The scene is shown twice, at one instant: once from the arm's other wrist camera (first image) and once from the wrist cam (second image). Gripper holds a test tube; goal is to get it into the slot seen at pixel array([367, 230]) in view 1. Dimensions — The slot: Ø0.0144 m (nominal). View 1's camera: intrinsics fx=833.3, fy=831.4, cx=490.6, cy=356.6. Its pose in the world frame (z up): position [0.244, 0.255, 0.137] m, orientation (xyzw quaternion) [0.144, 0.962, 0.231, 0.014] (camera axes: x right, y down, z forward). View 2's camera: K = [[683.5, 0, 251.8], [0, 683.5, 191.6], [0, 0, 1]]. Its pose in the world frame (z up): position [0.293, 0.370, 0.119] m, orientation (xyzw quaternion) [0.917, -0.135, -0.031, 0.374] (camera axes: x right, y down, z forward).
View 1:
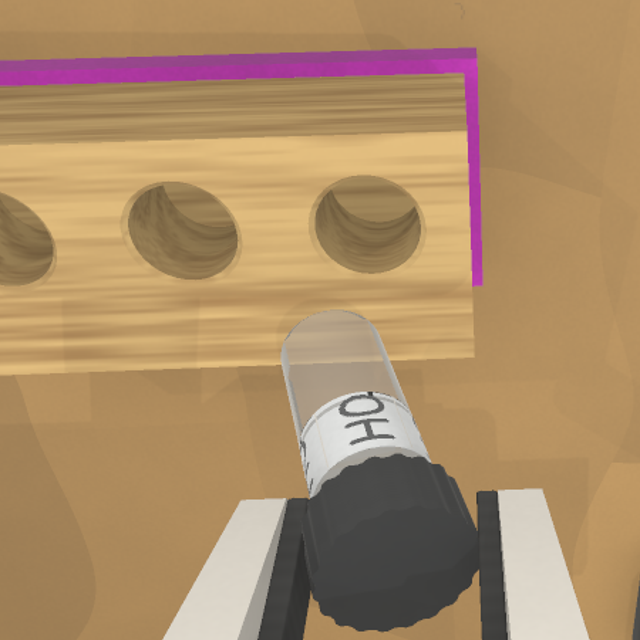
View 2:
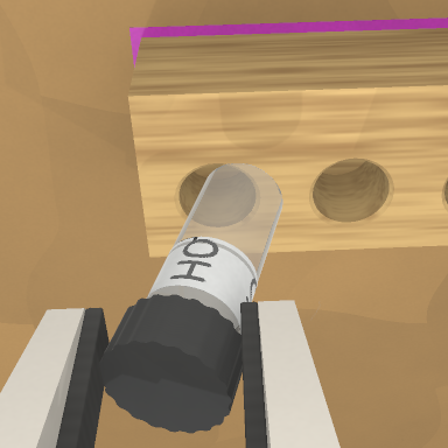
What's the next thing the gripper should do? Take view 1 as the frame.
Swing the test tube's tail end 15.0° to the left and 5.1° away from the viewer, pivoting on its tip. Shift the test tube 2 mm to the right and 11 mm toward the viewer. Then push it straight in.
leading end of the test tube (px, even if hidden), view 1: [331, 349]
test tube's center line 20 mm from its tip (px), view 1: [360, 444]
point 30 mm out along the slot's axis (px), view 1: [345, 357]
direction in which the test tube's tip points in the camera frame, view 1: [-0.31, -0.53, 0.78]
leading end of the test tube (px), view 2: [244, 193]
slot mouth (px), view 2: [217, 199]
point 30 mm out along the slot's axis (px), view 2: [218, 316]
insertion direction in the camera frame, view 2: [-0.04, -0.58, 0.81]
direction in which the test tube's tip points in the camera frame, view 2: [0.23, -0.58, 0.78]
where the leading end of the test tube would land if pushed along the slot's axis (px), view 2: [242, 150]
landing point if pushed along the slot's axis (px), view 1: [341, 297]
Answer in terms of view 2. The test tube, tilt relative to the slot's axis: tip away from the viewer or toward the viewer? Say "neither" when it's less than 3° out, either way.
neither
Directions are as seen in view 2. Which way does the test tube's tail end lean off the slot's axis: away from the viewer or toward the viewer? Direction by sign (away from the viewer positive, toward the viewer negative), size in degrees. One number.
1.0
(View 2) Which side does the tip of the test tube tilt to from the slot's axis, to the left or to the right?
right
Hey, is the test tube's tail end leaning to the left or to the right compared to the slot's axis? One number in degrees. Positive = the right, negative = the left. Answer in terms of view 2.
-15.8
